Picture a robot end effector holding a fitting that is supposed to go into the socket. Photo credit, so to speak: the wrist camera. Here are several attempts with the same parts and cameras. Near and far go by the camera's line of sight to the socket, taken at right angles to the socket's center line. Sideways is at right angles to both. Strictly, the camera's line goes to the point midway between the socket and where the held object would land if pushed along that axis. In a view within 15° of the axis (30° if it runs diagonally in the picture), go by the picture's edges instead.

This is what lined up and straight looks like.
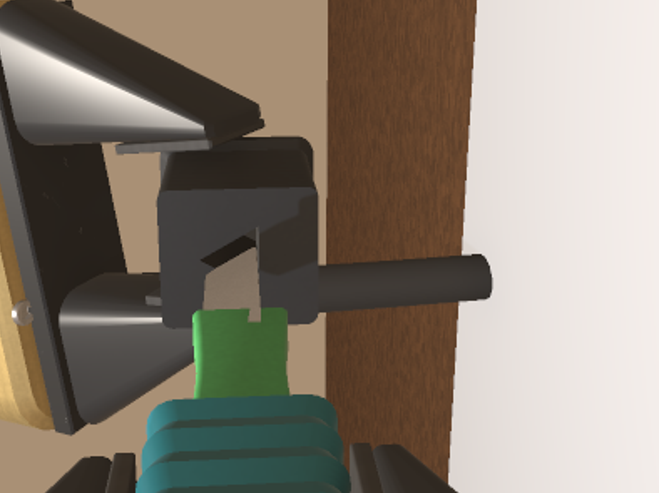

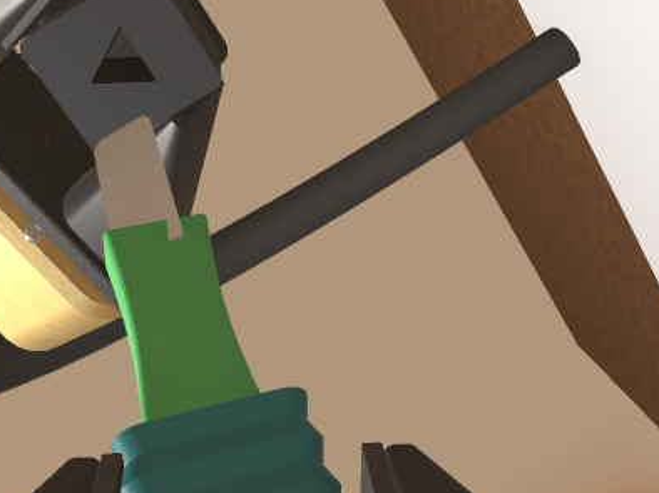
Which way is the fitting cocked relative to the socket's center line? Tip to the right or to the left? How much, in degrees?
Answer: Left, 21°
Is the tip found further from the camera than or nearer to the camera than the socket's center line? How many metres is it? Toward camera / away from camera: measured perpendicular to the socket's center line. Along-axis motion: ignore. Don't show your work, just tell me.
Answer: Further, 0.0033 m
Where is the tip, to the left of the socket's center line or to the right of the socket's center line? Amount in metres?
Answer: Right, 0.0046 m

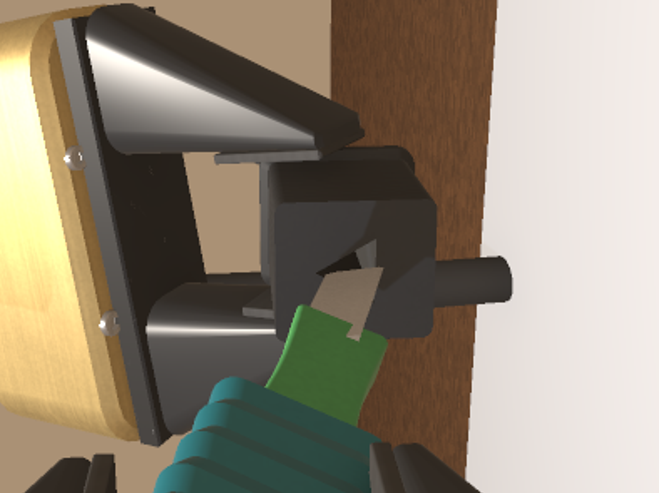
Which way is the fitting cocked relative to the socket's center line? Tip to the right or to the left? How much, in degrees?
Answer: Right, 17°
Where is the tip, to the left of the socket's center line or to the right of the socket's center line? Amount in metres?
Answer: Right, 0.0002 m

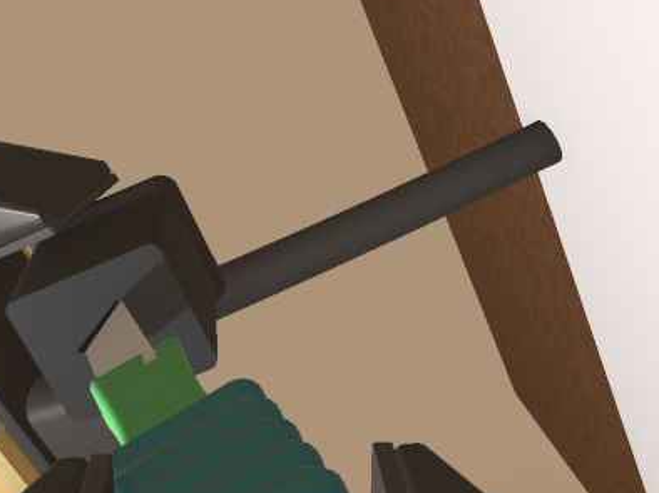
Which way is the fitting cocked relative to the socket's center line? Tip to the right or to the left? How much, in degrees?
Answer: Left, 15°
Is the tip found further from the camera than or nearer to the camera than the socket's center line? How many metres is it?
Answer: Nearer, 0.0018 m
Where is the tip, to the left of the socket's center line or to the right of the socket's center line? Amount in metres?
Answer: 0.0000 m

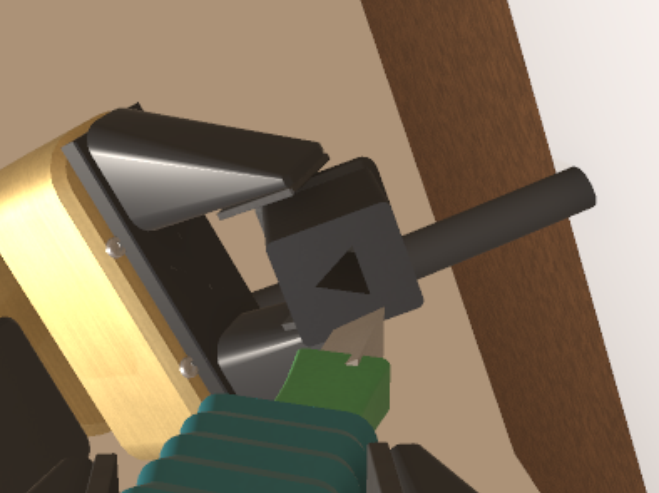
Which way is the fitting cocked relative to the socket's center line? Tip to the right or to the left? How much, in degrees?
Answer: Right, 16°
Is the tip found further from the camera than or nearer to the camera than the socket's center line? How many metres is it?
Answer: Nearer, 0.0056 m

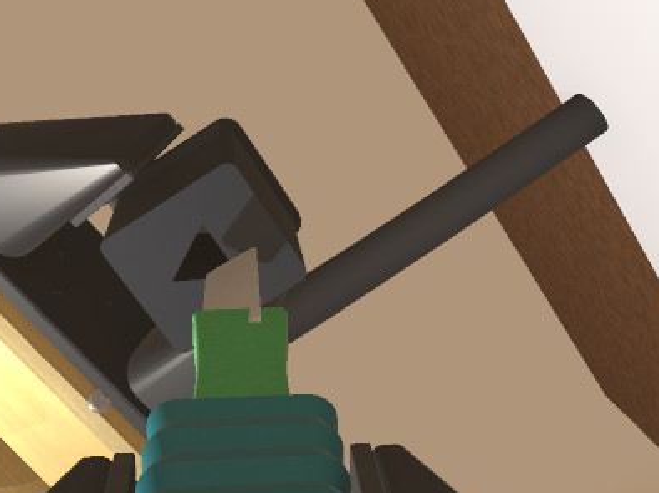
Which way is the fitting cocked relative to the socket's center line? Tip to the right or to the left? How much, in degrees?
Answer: Right, 1°
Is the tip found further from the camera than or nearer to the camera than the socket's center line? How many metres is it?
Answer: Nearer, 0.0003 m
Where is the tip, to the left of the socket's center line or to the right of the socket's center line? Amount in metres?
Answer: Right, 0.0052 m

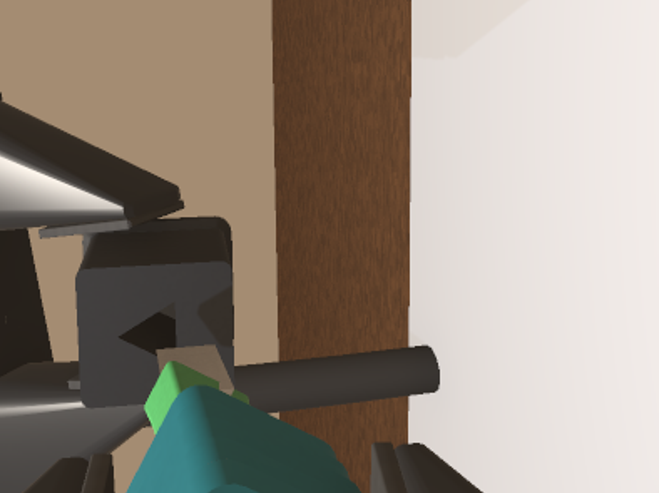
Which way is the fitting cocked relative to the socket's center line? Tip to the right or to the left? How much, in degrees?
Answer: Left, 4°
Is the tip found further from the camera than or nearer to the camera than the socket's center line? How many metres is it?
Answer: Further, 0.0007 m
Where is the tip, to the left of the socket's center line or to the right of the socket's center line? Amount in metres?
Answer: Right, 0.0045 m

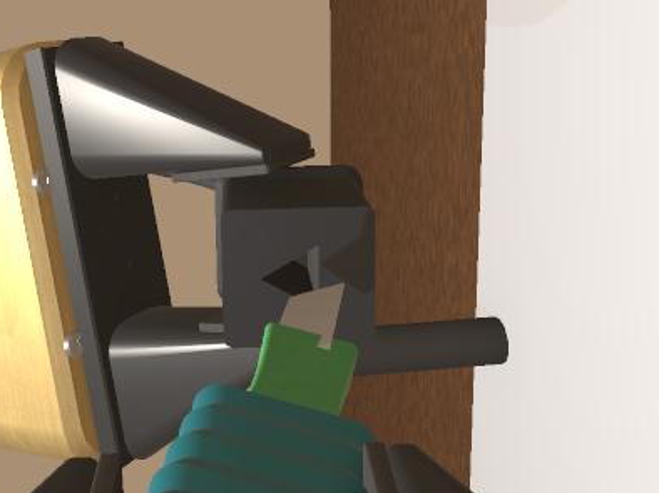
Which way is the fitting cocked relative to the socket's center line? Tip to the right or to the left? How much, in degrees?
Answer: Right, 12°
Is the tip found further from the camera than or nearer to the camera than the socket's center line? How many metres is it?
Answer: Further, 0.0015 m
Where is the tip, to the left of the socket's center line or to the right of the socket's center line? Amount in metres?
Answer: Right, 0.0028 m
